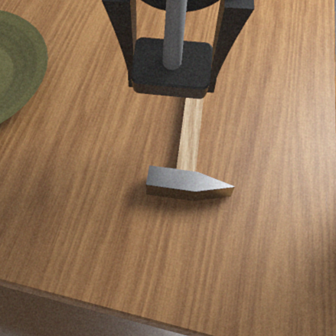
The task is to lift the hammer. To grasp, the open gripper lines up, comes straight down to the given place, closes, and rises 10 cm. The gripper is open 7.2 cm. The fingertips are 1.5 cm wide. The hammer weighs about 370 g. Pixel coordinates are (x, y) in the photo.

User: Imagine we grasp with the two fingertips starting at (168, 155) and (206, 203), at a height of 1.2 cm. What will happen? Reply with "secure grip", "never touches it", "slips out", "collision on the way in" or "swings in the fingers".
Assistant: secure grip
